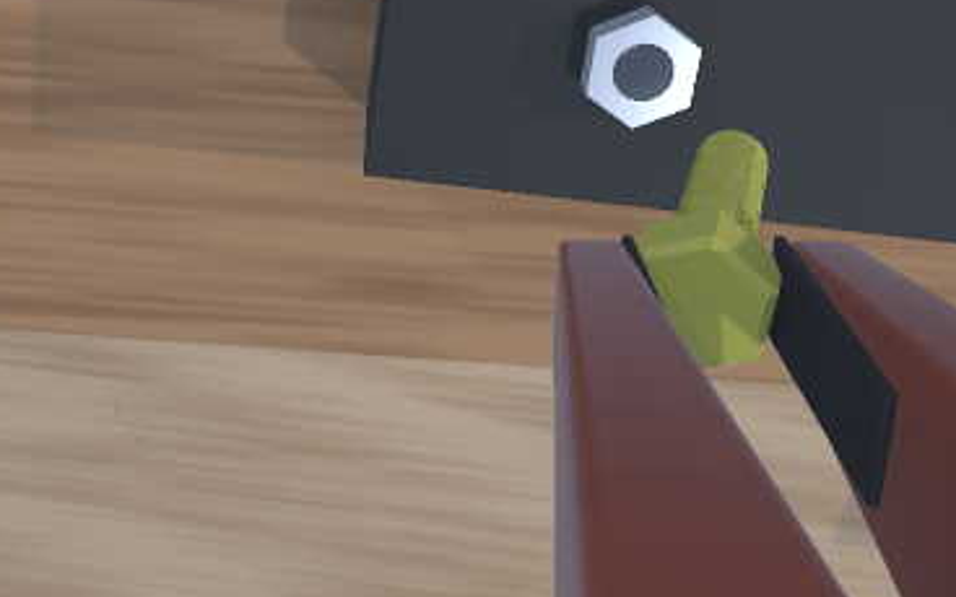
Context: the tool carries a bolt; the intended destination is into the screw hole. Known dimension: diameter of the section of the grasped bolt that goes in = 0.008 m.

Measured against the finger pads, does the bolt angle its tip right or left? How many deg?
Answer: right, 21°
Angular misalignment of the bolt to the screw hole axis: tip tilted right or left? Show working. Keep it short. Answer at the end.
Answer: Tip at (731, 160)
30 mm back along its center line: (700, 289)
If it were straight, that would be at (831, 298)
The difference has a component of 122.5 px left
At about 11.16 px/mm, that's 122.5 / 11.16 = 11.0 mm
Its rear end leans asin(11.0 / 30) = 22° that way, so its tip points right
Answer: right
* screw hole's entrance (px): (643, 72)
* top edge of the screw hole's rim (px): (645, 43)
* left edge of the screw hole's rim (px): (612, 72)
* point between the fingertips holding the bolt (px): (697, 281)
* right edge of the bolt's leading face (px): (766, 166)
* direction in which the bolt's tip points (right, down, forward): [0.38, -0.29, 0.88]
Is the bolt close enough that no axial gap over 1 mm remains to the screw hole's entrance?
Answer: no
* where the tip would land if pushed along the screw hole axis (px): (669, 74)
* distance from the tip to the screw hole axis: 3.7 mm
